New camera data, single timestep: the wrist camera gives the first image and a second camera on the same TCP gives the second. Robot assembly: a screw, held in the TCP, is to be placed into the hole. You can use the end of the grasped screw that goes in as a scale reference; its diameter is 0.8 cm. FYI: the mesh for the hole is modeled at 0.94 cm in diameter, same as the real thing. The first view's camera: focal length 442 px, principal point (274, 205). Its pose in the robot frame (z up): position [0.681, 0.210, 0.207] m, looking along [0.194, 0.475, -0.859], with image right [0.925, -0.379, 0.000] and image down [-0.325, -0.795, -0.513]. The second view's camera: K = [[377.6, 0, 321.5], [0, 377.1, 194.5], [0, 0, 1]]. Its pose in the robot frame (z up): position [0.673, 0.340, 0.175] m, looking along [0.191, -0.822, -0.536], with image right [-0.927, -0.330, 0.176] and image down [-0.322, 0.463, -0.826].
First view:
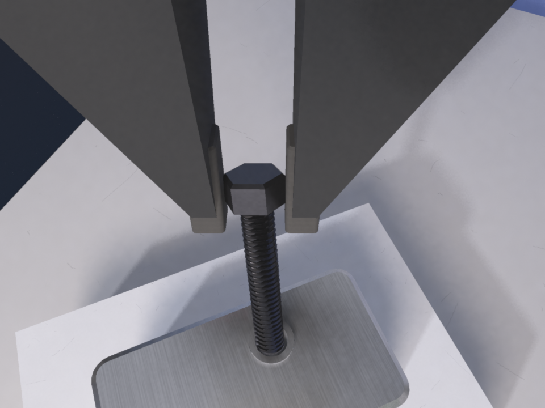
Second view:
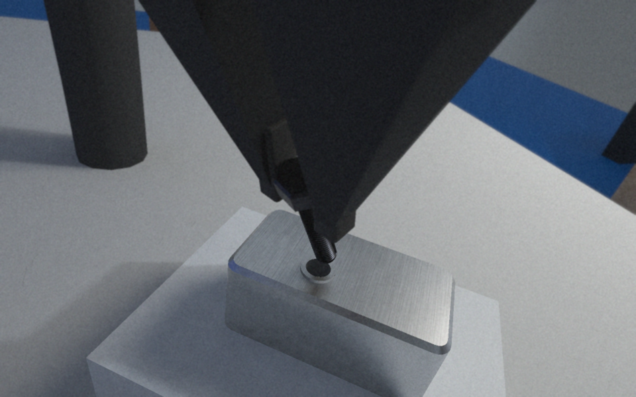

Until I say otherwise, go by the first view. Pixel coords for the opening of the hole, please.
(271, 339)

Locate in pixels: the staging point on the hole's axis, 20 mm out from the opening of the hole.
(270, 319)

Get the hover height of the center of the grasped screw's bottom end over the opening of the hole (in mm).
5 mm

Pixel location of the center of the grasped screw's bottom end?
(270, 344)

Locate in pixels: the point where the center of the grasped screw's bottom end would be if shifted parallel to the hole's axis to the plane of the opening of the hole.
(270, 349)

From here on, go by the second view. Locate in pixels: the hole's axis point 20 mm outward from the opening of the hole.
(328, 224)

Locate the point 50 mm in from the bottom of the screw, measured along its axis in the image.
(301, 176)

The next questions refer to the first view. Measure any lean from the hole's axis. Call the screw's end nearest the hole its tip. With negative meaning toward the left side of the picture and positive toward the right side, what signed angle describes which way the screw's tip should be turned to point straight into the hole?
-3.9°

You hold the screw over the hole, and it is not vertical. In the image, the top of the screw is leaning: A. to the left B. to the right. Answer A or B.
A

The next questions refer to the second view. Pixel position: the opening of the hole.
(318, 267)

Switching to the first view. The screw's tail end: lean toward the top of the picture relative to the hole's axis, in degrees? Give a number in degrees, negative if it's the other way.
30.6

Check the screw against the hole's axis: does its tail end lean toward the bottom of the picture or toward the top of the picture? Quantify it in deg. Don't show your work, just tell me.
Up, 30.6°

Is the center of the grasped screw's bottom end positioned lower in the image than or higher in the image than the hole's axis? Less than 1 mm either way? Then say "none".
Lower

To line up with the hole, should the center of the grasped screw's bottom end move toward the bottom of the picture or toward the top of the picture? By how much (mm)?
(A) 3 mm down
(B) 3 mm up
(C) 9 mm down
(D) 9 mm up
B

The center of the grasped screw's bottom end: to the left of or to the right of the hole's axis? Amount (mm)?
0 mm

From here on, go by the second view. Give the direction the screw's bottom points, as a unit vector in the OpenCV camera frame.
[0.13, 0.52, 0.84]

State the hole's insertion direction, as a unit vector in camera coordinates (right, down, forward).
[-0.18, 0.83, 0.54]

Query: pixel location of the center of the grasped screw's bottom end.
(326, 254)

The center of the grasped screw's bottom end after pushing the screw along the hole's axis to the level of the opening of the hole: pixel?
(323, 264)
